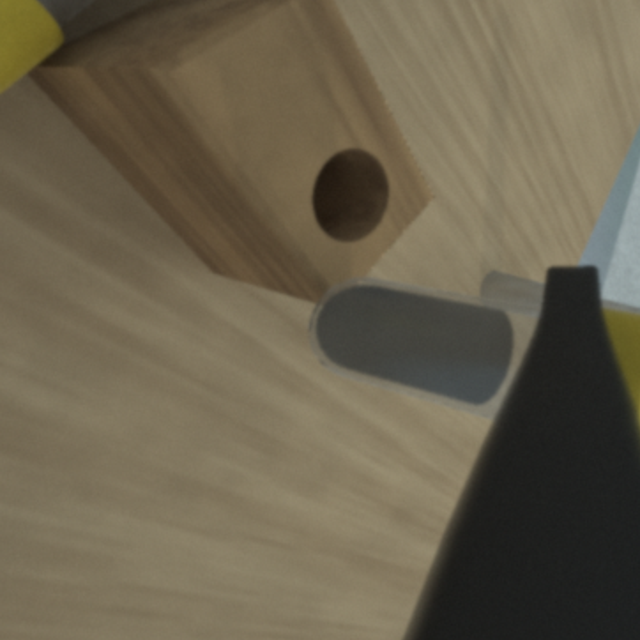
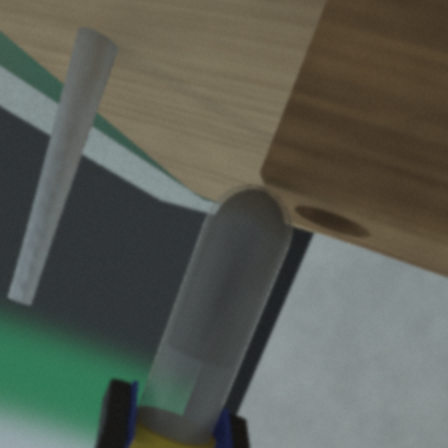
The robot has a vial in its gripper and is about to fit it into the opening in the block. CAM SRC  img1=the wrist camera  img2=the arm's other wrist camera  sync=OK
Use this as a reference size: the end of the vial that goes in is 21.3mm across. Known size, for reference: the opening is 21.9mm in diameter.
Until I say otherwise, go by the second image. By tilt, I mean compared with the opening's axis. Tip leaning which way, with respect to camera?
Toward the camera.

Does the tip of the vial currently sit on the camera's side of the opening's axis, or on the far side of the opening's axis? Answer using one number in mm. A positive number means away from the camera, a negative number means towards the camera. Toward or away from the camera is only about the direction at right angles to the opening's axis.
-20.6

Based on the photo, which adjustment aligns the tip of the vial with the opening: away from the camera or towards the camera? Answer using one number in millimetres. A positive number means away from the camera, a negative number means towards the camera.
20.6

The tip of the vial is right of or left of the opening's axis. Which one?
left

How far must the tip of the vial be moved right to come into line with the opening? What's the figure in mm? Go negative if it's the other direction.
19.0
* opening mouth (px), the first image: (353, 195)
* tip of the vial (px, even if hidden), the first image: (327, 318)
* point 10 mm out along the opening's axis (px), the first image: (385, 200)
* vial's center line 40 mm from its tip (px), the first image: (477, 353)
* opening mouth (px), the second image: (331, 222)
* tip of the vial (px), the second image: (264, 188)
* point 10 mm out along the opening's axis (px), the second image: (316, 257)
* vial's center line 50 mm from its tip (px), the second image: (190, 380)
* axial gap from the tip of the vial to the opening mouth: 2.4 mm
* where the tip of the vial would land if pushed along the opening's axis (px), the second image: (268, 178)
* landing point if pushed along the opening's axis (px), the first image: (320, 316)

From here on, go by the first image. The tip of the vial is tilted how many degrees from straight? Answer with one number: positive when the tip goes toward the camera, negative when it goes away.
+1.9°
